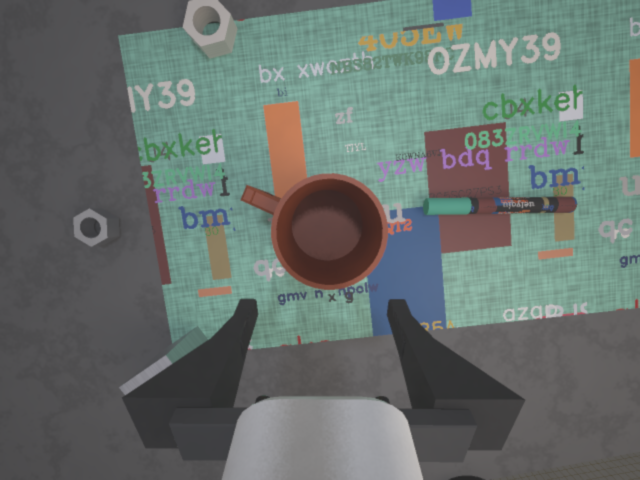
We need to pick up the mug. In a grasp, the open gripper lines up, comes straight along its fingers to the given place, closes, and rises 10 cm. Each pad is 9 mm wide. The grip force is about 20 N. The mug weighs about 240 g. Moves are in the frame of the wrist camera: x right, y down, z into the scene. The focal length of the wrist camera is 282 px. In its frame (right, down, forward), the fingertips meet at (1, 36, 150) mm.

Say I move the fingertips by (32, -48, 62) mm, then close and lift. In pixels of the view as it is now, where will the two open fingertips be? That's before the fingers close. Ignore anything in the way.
(318, 223) and (410, 223)

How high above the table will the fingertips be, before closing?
75 mm

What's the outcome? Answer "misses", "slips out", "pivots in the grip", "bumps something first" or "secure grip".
secure grip
